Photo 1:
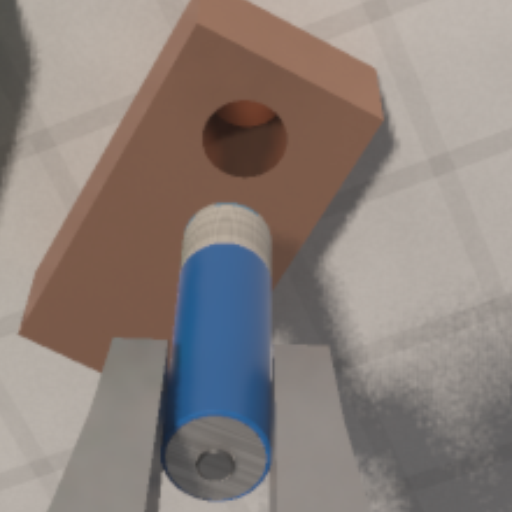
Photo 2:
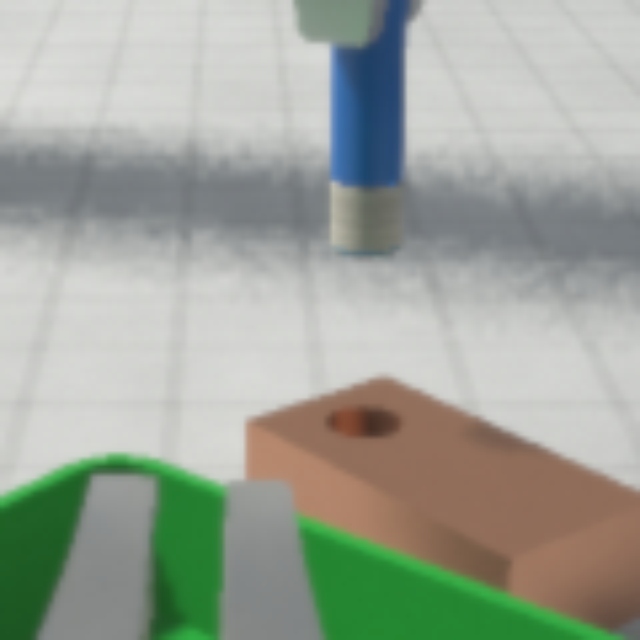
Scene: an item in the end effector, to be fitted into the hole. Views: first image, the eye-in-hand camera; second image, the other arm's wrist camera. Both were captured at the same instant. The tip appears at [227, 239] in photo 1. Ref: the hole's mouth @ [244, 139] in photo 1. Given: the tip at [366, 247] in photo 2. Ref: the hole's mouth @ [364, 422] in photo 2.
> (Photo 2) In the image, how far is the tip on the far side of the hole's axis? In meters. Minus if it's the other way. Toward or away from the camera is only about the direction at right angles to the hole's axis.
-0.0015
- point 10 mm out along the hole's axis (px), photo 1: [243, 171]
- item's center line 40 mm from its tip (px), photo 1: [217, 434]
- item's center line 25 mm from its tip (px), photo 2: [368, 78]
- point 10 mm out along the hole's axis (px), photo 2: [365, 360]
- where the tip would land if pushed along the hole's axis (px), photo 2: [361, 426]
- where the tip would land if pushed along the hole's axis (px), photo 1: [233, 139]
